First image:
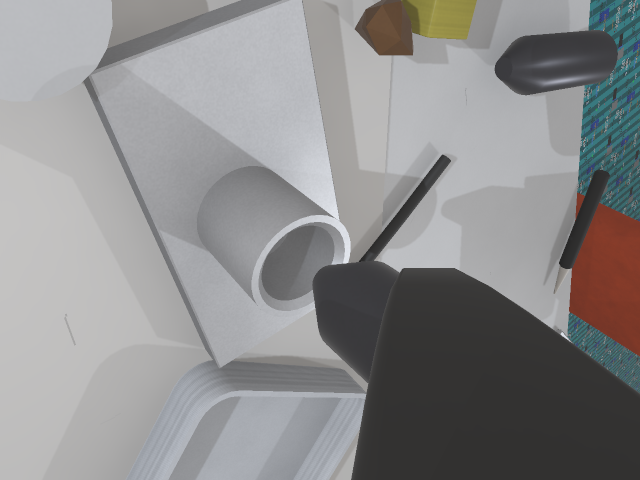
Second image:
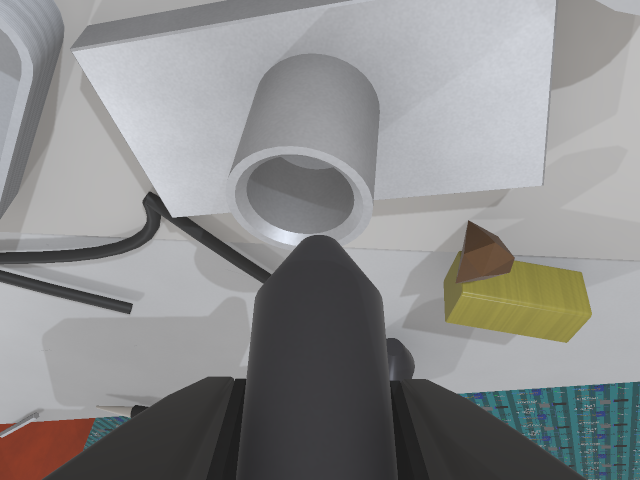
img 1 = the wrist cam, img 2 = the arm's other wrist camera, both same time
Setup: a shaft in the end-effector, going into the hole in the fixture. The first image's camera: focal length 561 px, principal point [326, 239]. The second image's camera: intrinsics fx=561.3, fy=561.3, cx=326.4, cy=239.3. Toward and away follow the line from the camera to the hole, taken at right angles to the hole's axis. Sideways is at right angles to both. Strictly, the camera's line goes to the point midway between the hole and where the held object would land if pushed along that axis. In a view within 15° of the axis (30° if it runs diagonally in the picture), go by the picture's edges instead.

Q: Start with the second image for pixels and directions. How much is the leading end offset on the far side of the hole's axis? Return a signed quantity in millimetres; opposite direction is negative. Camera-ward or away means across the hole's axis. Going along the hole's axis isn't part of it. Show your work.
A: The second image: leading end at [319, 249], hole at [298, 204]
The first image: leading end at [326, 280], hole at [303, 267]
Let g be the gap along the axis, d the offset away from the second image's camera, and s the offset to the right in the second image
s ≈ 5.4 mm
In the second image it looks 7.5 mm out along the axis: 0.72 g + 0.69 d - 0.02 s = 7.5
In the first image it looks -1.5 mm across the axis (down is positive): -0.71 d - 0.71 s = -1.5
Solving: g = 13.7 mm, d = -3.3 mm
=> -3.3
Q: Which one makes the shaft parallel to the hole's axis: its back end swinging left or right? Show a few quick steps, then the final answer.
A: Leading end at [319, 249]
30 mm back along its center line: [317, 399]
If it were straight, that would be at [296, 400]
The difference has a component of 20.4 px right
At about 6.66 px/mm, that's 20.4 / 6.66 = 3.1 mm
Its back end leans asin(3.1 / 30) = 6° that way, so its leading end points left
=> Left
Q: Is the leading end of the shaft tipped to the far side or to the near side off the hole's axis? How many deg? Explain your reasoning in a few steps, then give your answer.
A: If it were straight, the shaft would be seen about 50° from end-on
It's seen about 49° from end-on
Its back end leans 50 - 49 = 1° to the near side, so its leading end points to the far side
=> Far side, 1 degree
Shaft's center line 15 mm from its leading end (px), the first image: [365, 310]
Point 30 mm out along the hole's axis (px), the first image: [376, 335]
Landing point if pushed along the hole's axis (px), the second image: [327, 197]
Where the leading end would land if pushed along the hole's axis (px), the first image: [295, 252]
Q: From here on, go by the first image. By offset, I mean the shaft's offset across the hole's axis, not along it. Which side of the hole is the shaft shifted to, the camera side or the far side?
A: The camera side, 6.2 mm.
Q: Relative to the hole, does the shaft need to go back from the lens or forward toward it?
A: Back from the lens, 6.2 mm.
